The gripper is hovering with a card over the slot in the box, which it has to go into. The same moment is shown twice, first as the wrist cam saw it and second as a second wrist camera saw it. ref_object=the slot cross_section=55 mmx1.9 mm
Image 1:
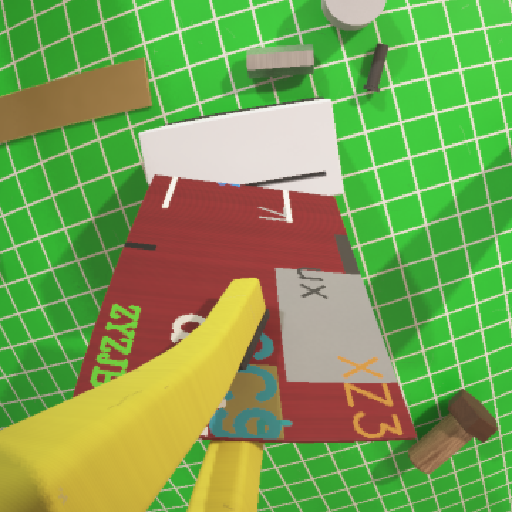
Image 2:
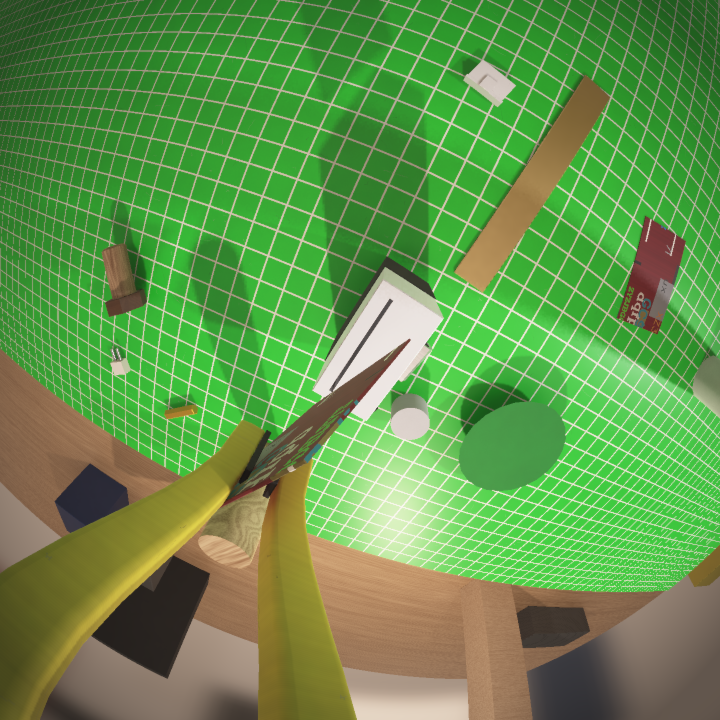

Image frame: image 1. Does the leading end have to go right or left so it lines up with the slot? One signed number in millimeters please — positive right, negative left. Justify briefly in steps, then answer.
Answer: Leading end at (245, 186), slot at (245, 186)
Gap along the axis ≈ 19.7 mm
Pushed straight in, it lands at (250, 175)
Its miss has a component of 5.7 px right
Scale that way ≈ 2.97 px/mm
Offset = 5.7 / 2.97 = 1.9 mm
So: -1.9
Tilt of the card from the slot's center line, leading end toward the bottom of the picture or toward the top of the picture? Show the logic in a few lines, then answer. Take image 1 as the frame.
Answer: Leading end at (245, 186)
50 mm back along its center line: (242, 292)
If it were straight, that would be at (223, 235)
The difference has a component of 60.9 px toward the bottom of the picture
At about 4.79 px/mm, that's 60.9 / 4.79 = 12.7 mm
Its tail end leans asin(12.7 / 50) = 15° that way, so its leading end points toward the top of the picture
So: Up
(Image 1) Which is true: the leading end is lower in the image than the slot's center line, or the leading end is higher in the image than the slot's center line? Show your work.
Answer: Leading end at (245, 186), slot at (245, 186)
Gap along the axis ≈ 19.7 mm
Pushed straight in, it lands at (250, 175)
Its miss has a component of 11.2 px toward the top of the picture
Scale that way ≈ 2.96 px/mm
Offset = 11.2 / 2.96 = 3.8 mm
So: Higher
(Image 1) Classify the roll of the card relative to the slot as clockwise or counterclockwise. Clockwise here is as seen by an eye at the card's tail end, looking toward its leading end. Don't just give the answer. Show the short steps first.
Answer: Across its leading end, its midline runs from (159, 176) to (329, 196)
Matched to the slot, that would run from (162, 201) to (331, 172)
So it's rolled about 18° clockwise
So: Clockwise
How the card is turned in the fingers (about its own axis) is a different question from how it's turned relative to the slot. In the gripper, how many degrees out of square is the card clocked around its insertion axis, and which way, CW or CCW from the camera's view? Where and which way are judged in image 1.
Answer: 18° CW
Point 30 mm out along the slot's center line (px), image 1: (235, 207)
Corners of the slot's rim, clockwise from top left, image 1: (167, 197), (324, 170), (325, 176), (169, 202)
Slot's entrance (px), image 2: (358, 348)
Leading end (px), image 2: (358, 375)
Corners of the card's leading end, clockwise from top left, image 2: (316, 403), (406, 340), (408, 341), (317, 404)
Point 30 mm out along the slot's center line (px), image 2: (351, 378)
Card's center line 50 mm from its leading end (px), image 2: (301, 430)
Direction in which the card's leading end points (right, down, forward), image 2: [0.32, -0.28, 0.91]
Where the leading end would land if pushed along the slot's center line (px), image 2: (362, 356)
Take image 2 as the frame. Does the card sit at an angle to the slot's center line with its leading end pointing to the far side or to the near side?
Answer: Far side
